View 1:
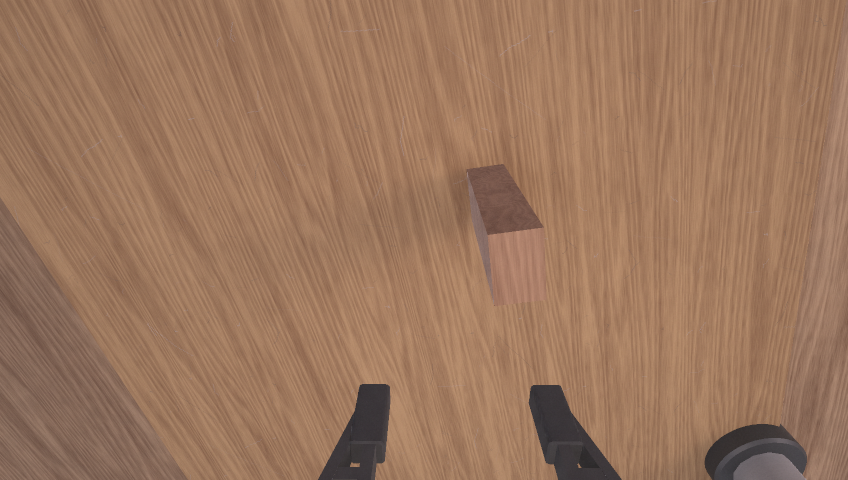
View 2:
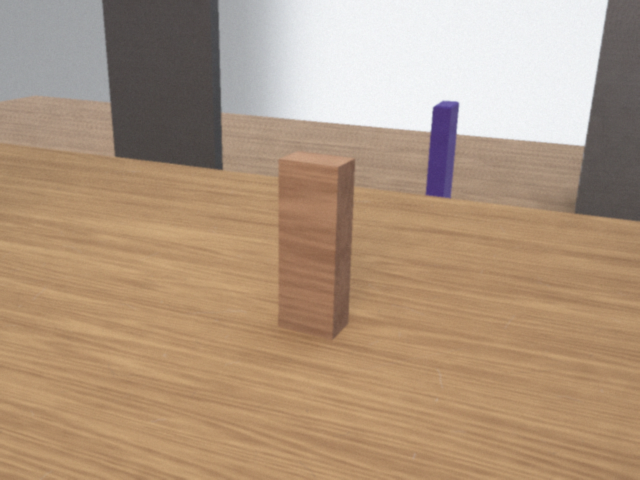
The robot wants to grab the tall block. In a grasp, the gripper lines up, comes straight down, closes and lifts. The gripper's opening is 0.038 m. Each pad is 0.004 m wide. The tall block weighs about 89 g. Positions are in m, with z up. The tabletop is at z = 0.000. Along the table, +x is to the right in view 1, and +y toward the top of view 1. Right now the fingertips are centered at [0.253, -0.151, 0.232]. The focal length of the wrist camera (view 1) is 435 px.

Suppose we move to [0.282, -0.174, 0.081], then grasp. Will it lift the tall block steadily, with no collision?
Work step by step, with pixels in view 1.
Open fingertips: [455, 240] and [517, 240]
Their height above the table: 0.081 m
Way in: a finger hits the tall block at [534, 279].
Answer: No

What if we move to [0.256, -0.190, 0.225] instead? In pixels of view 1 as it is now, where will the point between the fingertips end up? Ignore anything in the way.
[462, 470]

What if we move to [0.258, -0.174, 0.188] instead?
[461, 356]

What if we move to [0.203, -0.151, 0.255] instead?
[243, 467]

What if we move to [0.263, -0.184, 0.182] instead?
[471, 365]
